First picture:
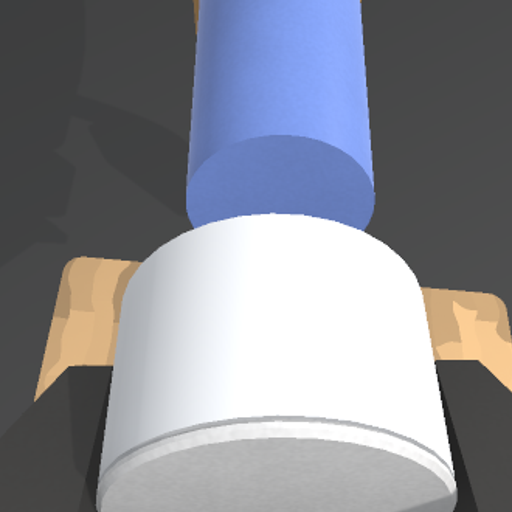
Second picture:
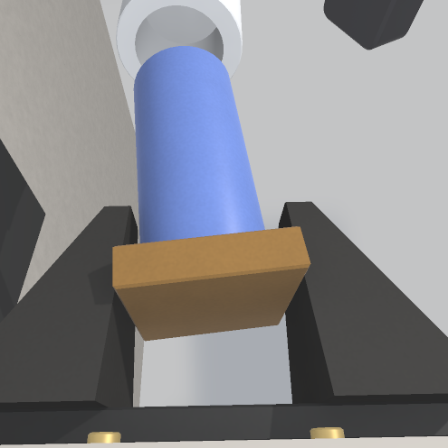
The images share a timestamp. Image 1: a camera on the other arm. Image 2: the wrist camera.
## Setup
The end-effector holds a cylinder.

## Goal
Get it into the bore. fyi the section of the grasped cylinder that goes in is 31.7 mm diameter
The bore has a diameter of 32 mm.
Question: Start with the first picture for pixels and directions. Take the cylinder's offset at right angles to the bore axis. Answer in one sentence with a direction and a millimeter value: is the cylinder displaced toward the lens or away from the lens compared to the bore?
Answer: It is displaced 2 mm toward the lens.

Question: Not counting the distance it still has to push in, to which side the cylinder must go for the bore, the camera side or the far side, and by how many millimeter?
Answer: To the far side, 2 mm.

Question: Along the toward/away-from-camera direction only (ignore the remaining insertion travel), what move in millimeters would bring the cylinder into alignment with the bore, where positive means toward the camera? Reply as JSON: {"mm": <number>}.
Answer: {"mm": -2}

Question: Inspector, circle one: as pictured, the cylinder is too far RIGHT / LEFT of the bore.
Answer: Right

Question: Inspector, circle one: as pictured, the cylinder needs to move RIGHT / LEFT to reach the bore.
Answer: Left

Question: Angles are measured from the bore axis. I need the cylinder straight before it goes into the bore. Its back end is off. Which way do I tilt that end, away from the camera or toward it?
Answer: Away from the camera.

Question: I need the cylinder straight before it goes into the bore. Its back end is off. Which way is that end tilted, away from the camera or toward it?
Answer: Toward the camera.
